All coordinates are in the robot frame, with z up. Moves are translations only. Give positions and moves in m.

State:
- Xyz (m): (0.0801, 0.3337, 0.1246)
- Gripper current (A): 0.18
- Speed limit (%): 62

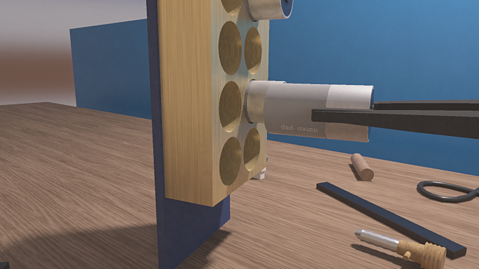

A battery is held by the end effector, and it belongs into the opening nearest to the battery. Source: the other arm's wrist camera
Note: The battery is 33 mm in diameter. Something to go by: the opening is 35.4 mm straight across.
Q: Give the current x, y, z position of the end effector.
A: (0.0801, 0.3337, 0.1246)
